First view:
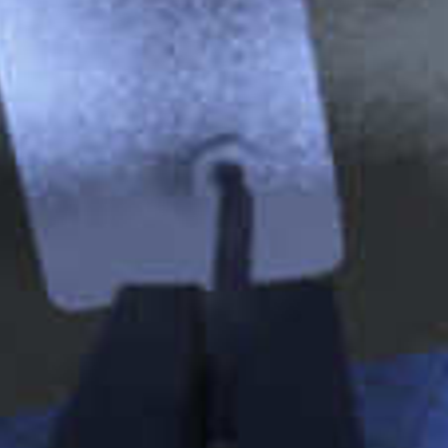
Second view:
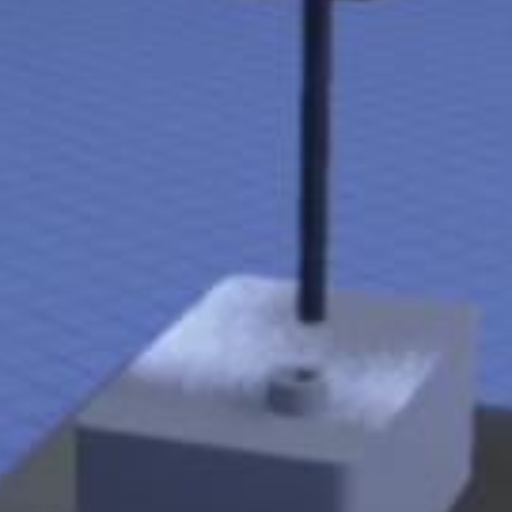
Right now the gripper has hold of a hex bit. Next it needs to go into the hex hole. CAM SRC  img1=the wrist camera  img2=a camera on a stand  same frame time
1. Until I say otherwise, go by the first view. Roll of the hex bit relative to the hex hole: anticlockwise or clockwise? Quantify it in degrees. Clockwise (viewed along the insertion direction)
Unclear from this view: somewhere between 26° clockwise and 3° anticlockwise. A closer look or another angle would help.
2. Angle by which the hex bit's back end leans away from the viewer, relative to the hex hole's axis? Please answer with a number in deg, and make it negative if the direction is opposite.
0
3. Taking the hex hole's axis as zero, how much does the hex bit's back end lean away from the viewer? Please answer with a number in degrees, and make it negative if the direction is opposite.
0
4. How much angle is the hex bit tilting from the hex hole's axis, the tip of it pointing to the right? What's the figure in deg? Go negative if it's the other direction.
0
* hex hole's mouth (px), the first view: (226, 176)
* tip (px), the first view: (236, 197)
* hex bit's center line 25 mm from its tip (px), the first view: (231, 287)
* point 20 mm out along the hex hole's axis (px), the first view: (221, 241)
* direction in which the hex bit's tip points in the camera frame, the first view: [-0.04, -0.38, 0.92]
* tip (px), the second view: (310, 320)
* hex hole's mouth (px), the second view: (299, 375)
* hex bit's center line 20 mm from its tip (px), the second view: (314, 159)
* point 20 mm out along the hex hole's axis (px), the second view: (302, 217)
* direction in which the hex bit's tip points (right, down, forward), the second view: [0.03, 0.94, 0.35]
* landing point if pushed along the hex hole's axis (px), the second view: (309, 376)
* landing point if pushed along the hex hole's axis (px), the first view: (237, 175)
